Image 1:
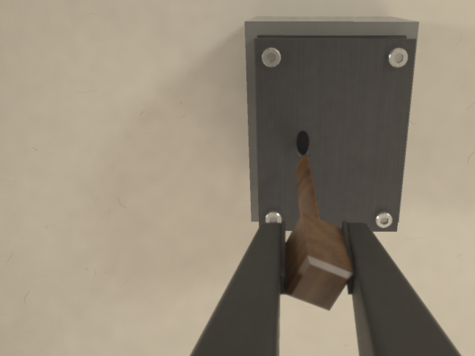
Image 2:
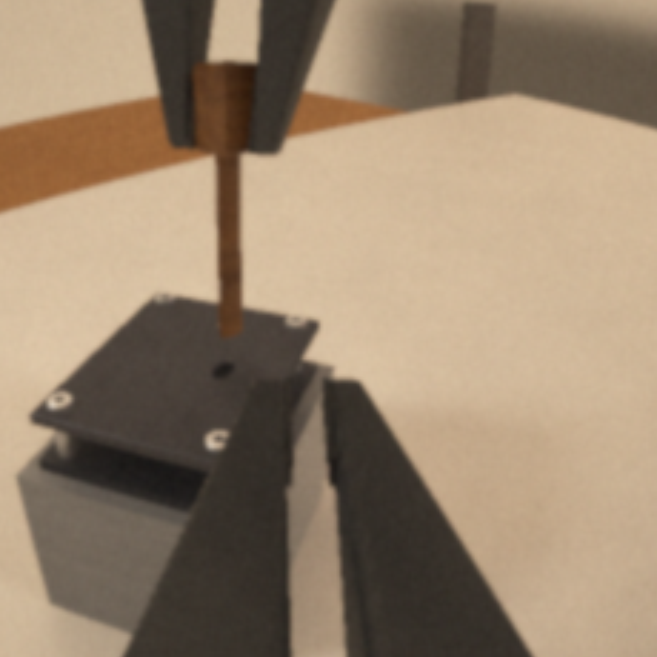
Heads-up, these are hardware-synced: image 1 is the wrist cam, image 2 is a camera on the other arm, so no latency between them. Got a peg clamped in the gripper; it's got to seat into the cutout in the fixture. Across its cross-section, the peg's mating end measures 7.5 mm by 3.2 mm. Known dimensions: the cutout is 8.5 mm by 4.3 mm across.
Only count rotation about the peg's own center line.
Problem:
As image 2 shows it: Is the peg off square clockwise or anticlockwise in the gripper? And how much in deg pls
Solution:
Clockwise, 26°
